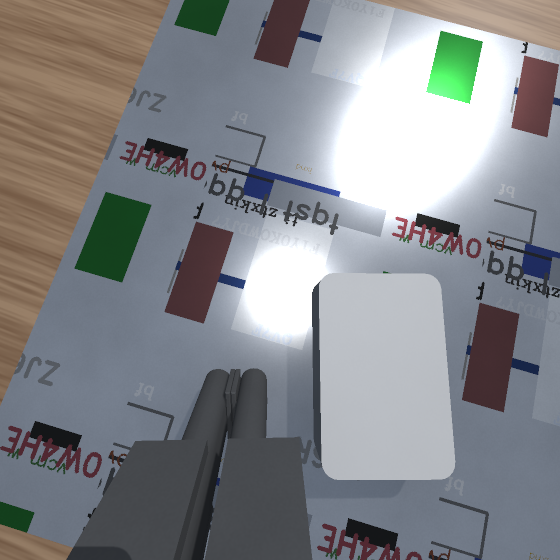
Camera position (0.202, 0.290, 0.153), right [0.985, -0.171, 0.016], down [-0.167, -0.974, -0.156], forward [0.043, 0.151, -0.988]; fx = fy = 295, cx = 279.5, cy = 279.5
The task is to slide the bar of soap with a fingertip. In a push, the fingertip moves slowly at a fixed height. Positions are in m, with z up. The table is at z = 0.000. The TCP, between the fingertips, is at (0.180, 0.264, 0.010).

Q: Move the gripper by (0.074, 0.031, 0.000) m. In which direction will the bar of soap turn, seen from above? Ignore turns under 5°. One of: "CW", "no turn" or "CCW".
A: CW

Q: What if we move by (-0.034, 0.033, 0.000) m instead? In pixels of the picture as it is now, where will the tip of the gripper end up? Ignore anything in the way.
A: (155, 331)

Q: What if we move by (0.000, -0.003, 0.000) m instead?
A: (237, 398)

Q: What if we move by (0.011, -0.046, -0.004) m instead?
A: (277, 488)
